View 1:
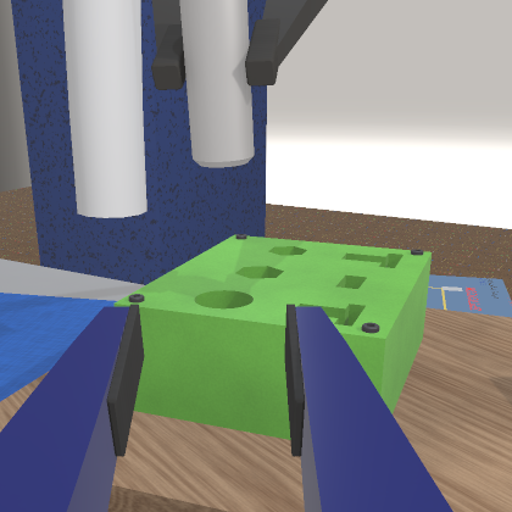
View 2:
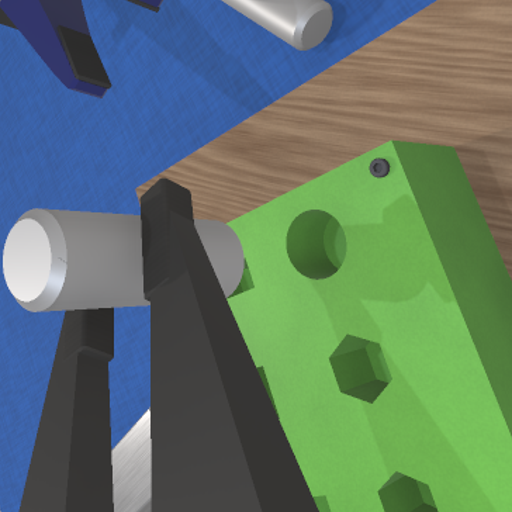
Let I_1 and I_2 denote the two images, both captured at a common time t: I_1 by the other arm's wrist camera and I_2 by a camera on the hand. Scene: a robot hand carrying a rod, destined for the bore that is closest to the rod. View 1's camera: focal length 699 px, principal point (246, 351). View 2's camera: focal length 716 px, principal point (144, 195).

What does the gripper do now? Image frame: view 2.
Swing the rod's rear end 4 deg toward the bottom of the picture, pivoting on its leading end. Move the rod 1.8 mm toward the top of the picture and 1.0 mm to the far side. Then guide it straight in.
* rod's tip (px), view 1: (223, 163)
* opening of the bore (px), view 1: (223, 299)
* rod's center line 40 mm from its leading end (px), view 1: (214, 22)
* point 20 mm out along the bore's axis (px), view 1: (223, 240)
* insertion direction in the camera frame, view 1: [0.00, 0.93, 0.38]
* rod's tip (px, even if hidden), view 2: (216, 260)
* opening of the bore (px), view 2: (315, 244)
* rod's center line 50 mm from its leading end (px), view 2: (49, 259)
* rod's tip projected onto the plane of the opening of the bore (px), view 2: (318, 250)
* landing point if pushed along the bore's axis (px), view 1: (225, 297)

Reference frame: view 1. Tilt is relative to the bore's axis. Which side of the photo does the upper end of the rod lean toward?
The left.

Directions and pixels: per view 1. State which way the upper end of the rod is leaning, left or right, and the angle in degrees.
Left, 3 degrees

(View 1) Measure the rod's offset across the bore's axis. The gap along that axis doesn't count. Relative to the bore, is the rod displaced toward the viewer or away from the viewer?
Away from the viewer

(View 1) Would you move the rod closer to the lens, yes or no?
Yes
